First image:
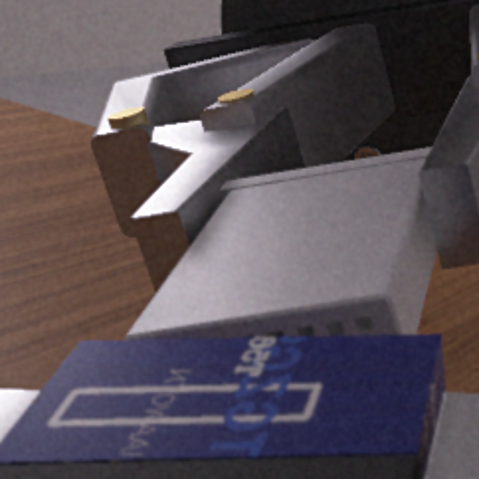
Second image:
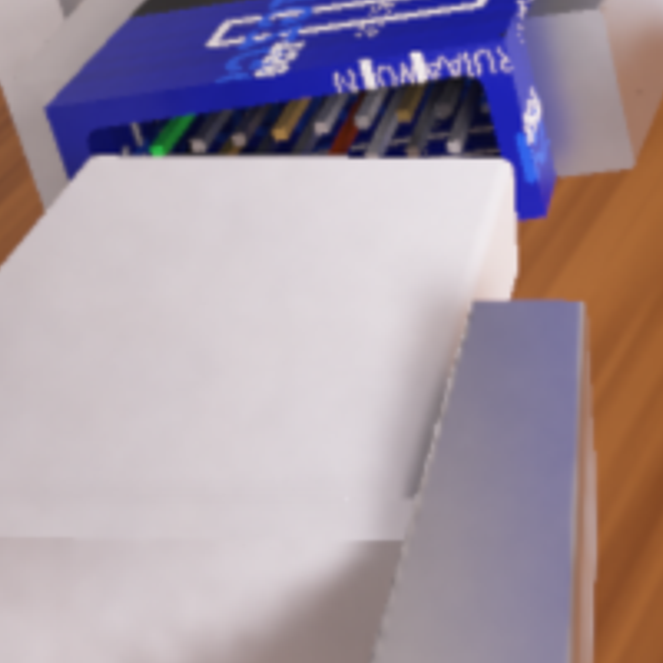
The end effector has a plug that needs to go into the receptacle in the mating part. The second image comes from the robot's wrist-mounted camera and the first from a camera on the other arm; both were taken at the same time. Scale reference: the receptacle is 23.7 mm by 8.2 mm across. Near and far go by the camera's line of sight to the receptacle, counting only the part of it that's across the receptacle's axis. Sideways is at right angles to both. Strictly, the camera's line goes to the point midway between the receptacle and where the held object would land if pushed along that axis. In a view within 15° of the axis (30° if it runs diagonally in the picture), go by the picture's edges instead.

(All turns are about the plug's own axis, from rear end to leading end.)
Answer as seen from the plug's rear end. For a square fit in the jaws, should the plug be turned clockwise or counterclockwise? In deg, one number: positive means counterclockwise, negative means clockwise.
0.0
